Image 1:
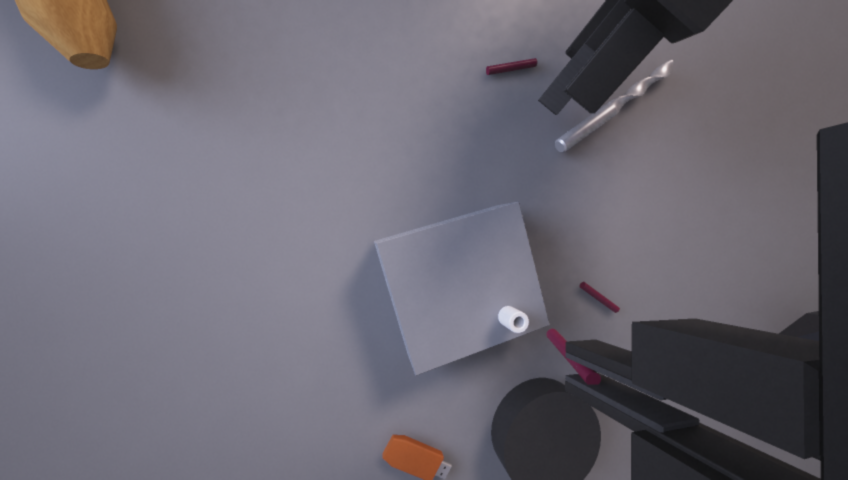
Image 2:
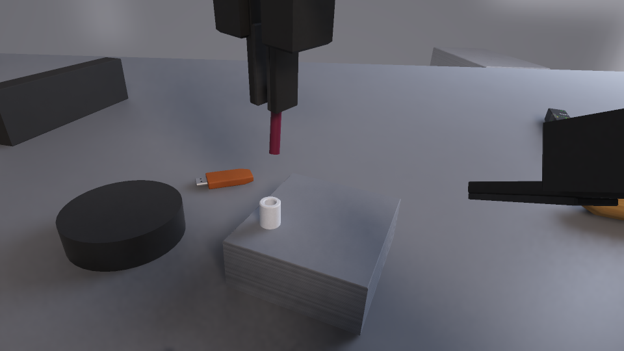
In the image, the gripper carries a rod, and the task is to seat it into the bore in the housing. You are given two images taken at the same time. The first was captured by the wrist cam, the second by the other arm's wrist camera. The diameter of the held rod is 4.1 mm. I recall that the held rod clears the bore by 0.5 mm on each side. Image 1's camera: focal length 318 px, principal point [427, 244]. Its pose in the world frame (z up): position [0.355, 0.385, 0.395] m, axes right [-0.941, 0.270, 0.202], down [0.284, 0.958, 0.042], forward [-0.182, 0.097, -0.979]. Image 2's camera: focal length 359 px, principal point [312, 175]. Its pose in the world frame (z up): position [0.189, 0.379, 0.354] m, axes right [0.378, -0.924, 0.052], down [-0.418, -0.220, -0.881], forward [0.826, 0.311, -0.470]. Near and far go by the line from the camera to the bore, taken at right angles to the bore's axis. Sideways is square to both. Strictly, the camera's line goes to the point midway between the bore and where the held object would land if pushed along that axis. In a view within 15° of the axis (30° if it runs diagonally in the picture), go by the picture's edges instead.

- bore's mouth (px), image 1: [519, 322]
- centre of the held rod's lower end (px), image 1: [552, 334]
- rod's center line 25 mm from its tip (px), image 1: [588, 374]
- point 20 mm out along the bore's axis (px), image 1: [545, 338]
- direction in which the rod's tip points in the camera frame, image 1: [-0.02, -0.16, 0.99]
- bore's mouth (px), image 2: [270, 201]
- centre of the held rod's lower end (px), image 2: [274, 153]
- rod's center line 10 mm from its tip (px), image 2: [275, 127]
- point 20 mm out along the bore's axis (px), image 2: [270, 159]
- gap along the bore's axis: 23.4 mm
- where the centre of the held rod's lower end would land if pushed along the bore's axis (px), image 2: [274, 204]
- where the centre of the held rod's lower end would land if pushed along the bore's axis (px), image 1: [519, 316]

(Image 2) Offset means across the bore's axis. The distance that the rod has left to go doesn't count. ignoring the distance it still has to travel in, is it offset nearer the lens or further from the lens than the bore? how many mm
nearer the lens, 2.0 mm

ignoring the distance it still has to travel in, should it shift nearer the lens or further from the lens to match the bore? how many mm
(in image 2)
further from the lens, 2.0 mm

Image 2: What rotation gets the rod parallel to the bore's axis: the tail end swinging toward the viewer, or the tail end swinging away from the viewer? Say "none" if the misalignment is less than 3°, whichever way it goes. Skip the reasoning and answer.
toward

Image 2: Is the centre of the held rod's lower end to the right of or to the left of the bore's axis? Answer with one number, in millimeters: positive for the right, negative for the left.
+1.7

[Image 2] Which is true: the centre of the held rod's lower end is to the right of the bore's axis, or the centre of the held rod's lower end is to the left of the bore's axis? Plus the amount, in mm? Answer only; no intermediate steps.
right, 1.7 mm
